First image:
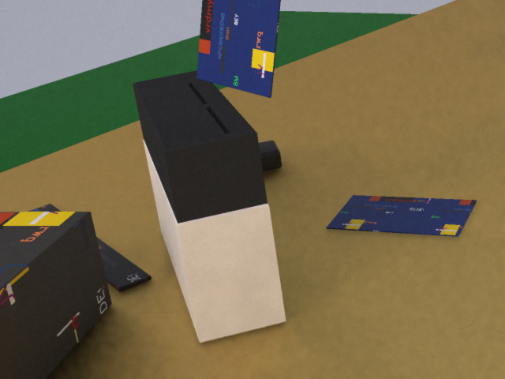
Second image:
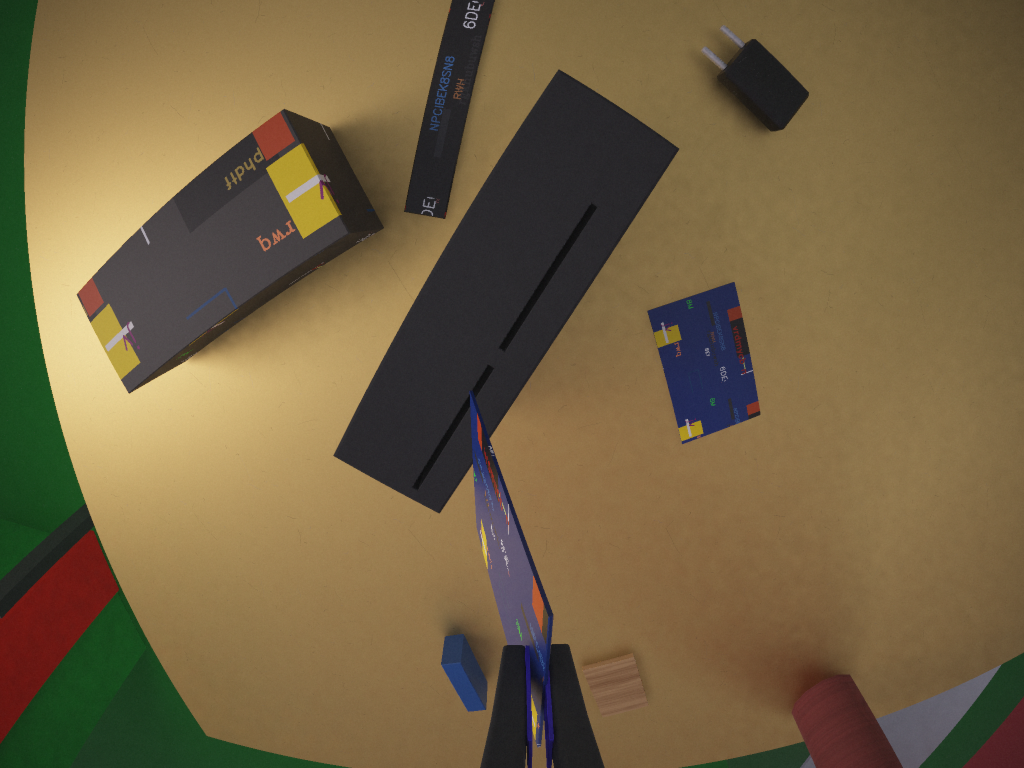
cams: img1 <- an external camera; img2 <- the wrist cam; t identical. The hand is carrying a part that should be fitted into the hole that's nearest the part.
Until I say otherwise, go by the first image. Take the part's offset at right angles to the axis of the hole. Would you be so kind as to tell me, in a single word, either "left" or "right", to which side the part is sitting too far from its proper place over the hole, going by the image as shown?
right
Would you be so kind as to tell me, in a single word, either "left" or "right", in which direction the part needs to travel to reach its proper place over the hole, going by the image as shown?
left
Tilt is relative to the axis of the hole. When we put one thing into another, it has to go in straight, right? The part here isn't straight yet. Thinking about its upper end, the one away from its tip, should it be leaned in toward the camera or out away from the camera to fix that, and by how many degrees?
In toward the camera, 4 degrees.
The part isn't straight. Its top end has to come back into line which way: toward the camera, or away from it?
toward
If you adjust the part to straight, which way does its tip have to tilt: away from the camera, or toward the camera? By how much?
Away from the camera, 4 degrees
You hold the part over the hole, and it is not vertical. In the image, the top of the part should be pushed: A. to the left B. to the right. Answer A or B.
A
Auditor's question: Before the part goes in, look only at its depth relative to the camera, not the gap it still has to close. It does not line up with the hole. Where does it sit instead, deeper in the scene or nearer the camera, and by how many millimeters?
Deeper in the scene, 2.0 mm
